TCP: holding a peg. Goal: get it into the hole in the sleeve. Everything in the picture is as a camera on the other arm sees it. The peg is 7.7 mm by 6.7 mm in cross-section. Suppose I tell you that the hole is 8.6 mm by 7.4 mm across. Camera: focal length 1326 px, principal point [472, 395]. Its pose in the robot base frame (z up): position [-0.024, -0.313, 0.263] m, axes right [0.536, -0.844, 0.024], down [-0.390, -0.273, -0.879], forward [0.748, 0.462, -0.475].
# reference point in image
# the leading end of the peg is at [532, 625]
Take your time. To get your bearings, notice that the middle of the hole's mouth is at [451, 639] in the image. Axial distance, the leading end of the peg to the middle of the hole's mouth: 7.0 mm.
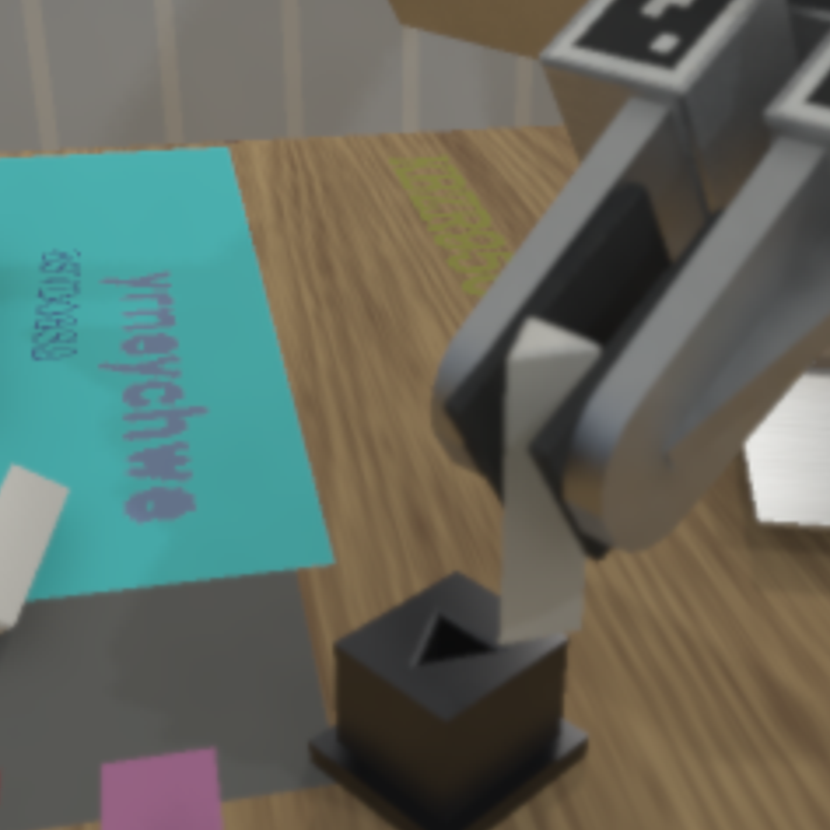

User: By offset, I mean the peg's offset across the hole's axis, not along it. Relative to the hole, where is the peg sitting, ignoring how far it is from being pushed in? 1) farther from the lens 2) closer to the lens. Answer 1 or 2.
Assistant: 2
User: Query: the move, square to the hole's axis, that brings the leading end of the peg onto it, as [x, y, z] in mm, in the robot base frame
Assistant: [1.4, 9.7, 0.0]
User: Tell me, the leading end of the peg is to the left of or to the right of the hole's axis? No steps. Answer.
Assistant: right
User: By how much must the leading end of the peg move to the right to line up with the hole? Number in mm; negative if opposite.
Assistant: -7.6
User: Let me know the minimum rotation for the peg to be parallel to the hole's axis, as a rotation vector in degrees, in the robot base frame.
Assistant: [0, 1, 0]
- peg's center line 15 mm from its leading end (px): [538, 488]
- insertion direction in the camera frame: [-0.02, 0.88, 0.48]
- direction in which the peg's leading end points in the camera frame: [-0.01, 0.87, 0.49]
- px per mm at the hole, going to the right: 10.2
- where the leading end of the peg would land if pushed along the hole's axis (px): [529, 684]
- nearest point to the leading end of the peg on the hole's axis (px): [452, 582]
